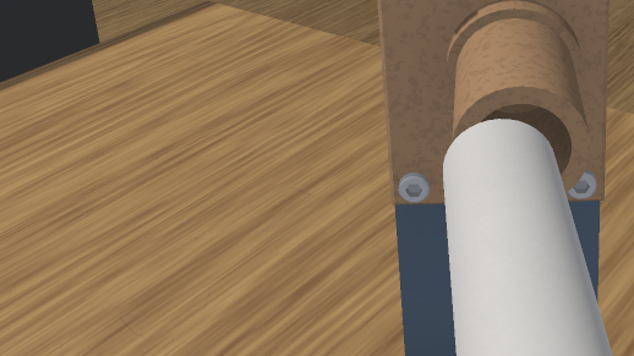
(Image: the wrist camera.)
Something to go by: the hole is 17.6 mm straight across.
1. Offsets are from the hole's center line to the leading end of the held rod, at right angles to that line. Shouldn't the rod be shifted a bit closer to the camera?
No
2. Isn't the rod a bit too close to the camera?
Yes
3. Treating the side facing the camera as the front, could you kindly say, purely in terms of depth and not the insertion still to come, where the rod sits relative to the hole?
In front of it
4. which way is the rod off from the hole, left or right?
left
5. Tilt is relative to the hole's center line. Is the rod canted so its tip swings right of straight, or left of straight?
Left
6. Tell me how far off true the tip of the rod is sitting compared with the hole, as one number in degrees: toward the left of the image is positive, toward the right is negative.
4°
